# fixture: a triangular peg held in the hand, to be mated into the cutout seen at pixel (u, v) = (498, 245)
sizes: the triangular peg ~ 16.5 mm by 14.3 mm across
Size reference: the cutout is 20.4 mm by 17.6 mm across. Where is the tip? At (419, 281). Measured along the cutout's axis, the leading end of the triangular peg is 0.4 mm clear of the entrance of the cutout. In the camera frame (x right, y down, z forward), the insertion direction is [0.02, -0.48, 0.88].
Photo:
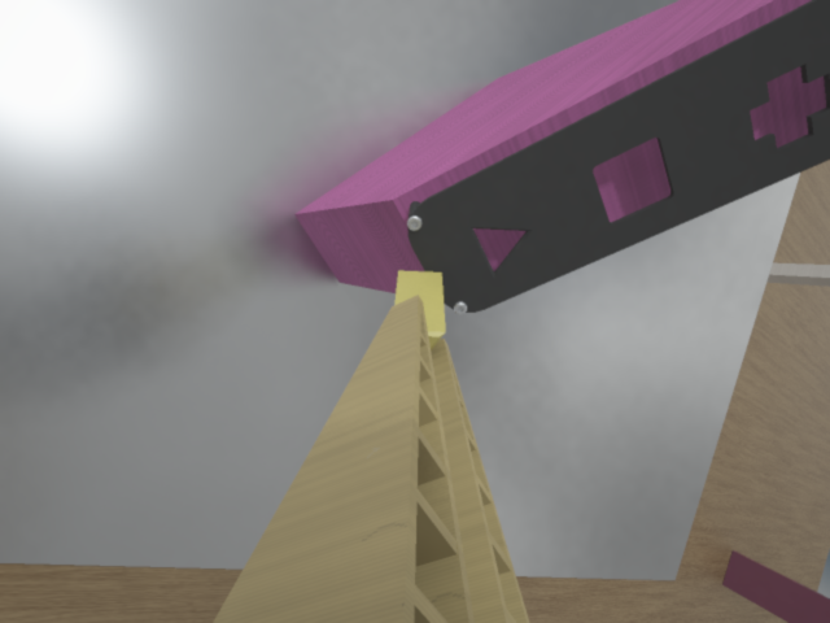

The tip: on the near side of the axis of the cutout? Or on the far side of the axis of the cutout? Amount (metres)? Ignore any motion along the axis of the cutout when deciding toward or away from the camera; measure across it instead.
far side, 0.009 m
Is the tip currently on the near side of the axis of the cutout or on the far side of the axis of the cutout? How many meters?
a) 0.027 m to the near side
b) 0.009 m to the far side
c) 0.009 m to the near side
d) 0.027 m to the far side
b
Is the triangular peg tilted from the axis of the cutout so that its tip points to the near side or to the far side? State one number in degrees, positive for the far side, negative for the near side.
-2
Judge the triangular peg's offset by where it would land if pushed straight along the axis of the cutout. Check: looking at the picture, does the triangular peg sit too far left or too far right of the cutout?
Too far left
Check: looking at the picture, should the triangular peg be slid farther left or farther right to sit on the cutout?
Farther right
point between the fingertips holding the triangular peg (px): (420, 326)
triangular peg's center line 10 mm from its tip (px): (419, 293)
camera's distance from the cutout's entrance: 17.8 cm
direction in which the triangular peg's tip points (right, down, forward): [0.02, -0.51, 0.86]
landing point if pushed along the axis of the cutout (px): (419, 281)
